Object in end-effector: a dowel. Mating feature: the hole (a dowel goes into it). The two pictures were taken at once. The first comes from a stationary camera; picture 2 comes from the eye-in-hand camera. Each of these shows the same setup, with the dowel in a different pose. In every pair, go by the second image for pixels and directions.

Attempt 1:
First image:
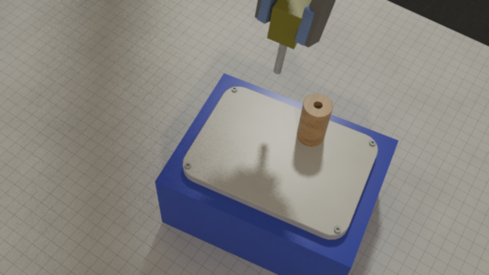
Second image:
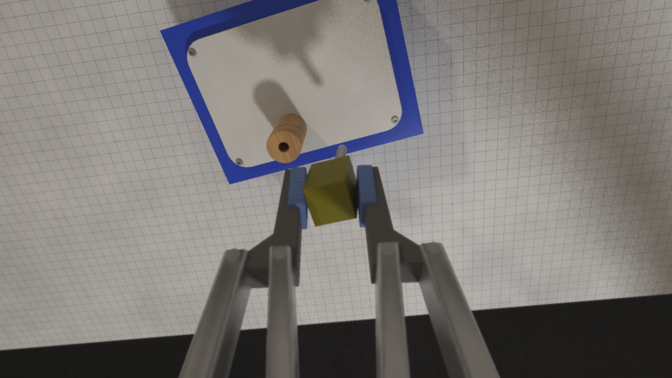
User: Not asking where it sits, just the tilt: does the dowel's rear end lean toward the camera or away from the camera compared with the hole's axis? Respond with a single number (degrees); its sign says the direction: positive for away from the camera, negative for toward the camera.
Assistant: +1.0
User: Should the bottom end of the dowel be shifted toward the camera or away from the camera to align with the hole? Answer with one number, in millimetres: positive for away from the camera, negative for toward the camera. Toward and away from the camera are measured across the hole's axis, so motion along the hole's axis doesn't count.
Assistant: +10
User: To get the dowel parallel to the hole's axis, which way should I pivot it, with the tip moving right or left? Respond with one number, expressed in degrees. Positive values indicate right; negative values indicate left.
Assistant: -3.7
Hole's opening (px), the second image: (283, 147)
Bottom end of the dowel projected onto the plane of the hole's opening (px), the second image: (342, 143)

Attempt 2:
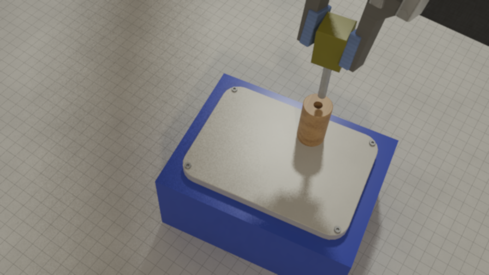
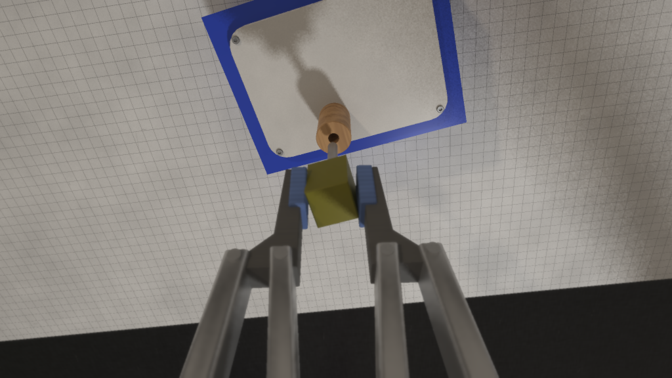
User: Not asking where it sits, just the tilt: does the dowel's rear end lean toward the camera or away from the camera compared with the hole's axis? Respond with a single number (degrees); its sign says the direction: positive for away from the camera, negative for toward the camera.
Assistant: -0.7
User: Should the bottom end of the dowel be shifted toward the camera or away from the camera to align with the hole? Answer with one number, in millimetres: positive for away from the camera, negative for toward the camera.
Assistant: -1
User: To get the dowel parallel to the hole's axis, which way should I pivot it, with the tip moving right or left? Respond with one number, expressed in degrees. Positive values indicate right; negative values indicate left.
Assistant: +0.9
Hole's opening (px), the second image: (333, 138)
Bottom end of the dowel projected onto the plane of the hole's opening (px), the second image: (333, 140)

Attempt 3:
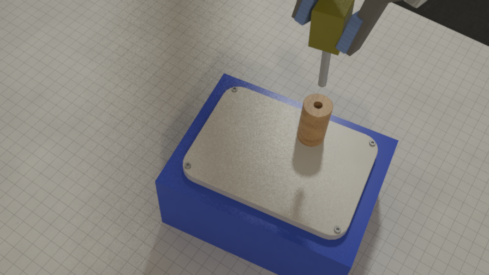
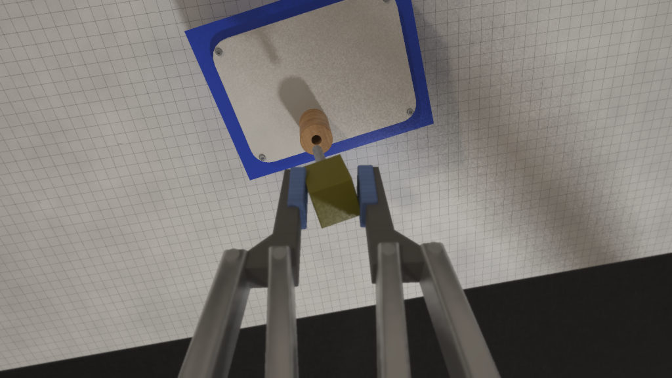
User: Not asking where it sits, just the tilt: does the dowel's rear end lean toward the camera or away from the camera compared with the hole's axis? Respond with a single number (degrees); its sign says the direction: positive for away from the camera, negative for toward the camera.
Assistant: +0.6
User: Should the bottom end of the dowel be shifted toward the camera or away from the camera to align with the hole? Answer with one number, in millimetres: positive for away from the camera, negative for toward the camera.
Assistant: +3
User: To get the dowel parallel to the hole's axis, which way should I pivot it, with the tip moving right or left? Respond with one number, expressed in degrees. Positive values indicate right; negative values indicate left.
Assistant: +4.2
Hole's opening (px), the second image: (316, 140)
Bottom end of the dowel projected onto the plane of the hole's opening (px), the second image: (314, 134)
